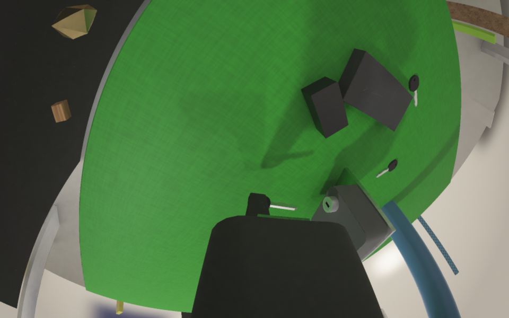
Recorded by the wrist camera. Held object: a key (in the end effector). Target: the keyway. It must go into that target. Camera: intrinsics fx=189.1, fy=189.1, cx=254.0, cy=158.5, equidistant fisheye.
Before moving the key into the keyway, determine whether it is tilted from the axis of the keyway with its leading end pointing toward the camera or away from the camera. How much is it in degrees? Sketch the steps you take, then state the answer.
If it were straight, the key would be seen about 61° from end-on
It's seen about 72° from end-on
Its rear end leans 72 - 61 = 11° away from the camera, so its leading end points toward the camera
Answer: Toward, 11°
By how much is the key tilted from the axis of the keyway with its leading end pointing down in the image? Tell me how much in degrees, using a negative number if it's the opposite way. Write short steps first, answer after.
Leading end at (297, 207)
30 mm back along its center line: (267, 203)
If it were straight, that would be at (268, 209)
The difference has a component of 6.9 px up in the image
At about 1.06 px/mm, that's 6.9 / 1.06 = 6.5 mm
Its rear end leans asin(6.5 / 30) = 13° that way, so its leading end points down in the image
Answer: 13
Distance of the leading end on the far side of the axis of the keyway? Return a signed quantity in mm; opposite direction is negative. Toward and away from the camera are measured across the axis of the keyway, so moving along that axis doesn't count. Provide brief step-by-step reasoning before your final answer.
Leading end at (297, 207), keyway at (327, 204)
Gap along the axis ≈ 38.1 mm
Pushed straight in, it lands at (327, 204)
Its miss has a component of 0.3 px toward the camera
Scale that way ≈ 0.56 px/mm
Offset = 0.3 / 0.56 = 0.5 mm
Answer: -0.5
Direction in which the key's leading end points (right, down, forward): [0.98, 0.18, 0.04]
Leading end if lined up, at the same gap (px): (296, 208)
